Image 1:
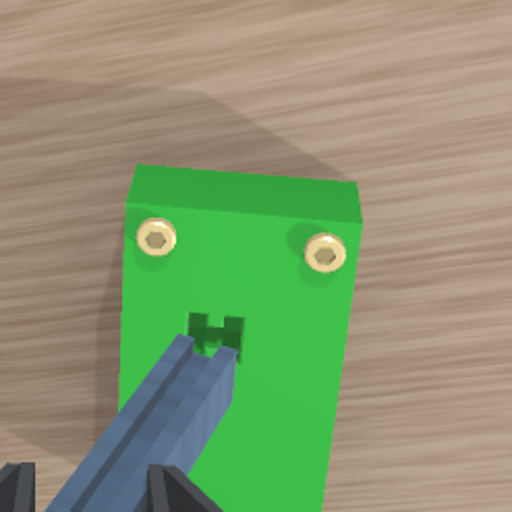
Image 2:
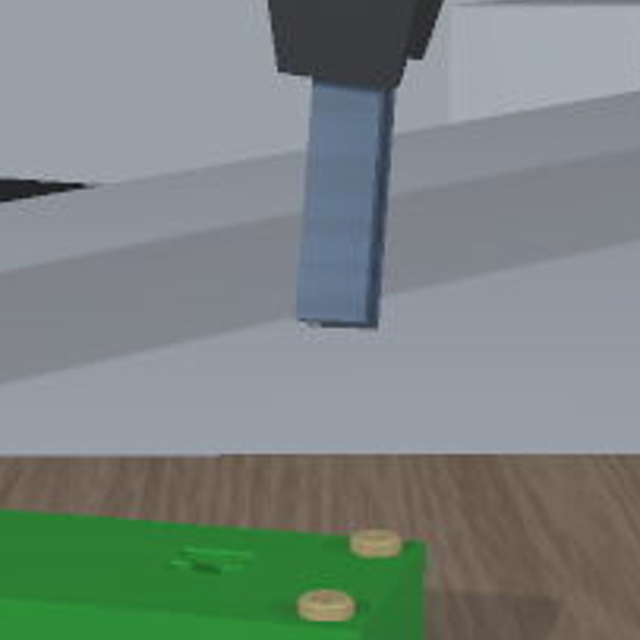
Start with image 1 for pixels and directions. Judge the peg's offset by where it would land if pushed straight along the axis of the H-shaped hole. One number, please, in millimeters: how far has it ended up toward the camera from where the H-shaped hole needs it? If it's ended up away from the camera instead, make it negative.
+17 mm
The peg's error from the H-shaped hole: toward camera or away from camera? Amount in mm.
Toward camera, 17 mm.
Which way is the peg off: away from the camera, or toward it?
toward
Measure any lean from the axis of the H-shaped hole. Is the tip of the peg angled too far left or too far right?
Too far right
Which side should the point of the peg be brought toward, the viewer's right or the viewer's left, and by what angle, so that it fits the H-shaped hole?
The viewer's left, 17°
